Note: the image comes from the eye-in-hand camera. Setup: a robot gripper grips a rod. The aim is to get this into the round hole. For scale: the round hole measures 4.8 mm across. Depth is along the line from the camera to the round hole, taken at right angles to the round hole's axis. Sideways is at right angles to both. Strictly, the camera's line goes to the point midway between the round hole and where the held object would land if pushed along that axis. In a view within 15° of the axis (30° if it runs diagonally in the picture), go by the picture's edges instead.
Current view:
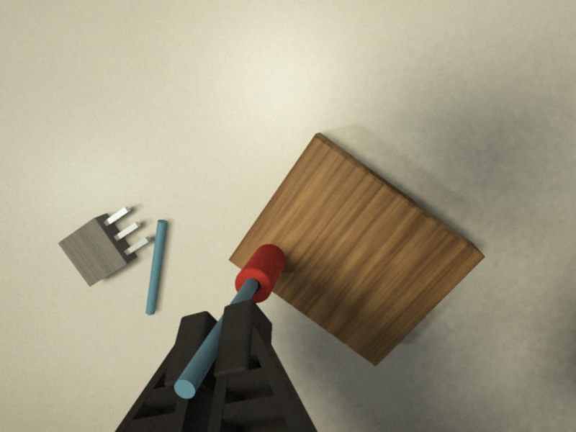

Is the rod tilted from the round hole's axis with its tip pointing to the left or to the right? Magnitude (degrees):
0 degrees
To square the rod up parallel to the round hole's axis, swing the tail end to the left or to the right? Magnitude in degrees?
0 degrees
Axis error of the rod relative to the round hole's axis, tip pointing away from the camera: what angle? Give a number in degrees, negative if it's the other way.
0
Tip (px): (251, 284)
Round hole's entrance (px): (252, 286)
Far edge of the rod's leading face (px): (248, 289)
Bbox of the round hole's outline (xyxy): [245, 279, 259, 293]
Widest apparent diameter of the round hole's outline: 15 px
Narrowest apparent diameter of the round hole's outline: 13 px
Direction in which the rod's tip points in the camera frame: [0.18, -0.26, 0.95]
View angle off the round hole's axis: 31 degrees
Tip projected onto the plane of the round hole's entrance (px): (251, 283)
